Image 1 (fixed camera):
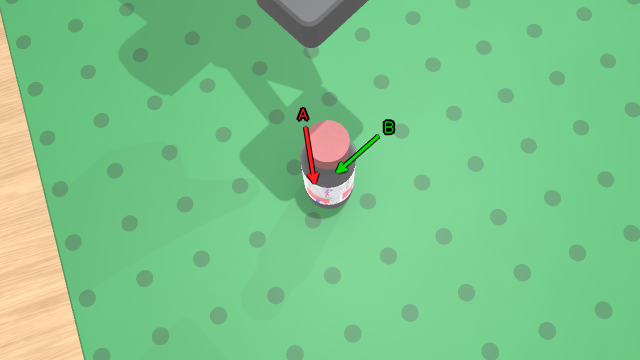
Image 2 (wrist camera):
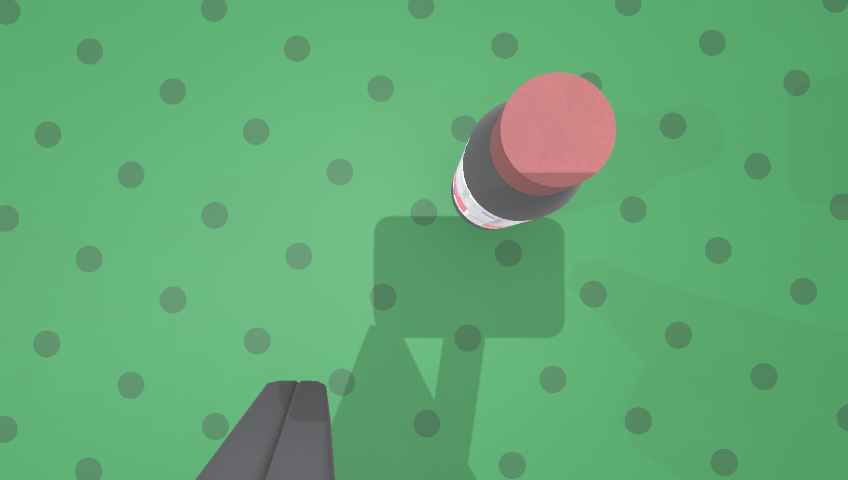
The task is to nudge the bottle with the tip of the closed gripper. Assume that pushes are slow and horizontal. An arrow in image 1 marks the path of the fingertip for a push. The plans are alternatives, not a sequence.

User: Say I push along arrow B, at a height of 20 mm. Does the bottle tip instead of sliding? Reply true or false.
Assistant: false

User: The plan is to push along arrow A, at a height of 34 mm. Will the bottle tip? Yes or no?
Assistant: No
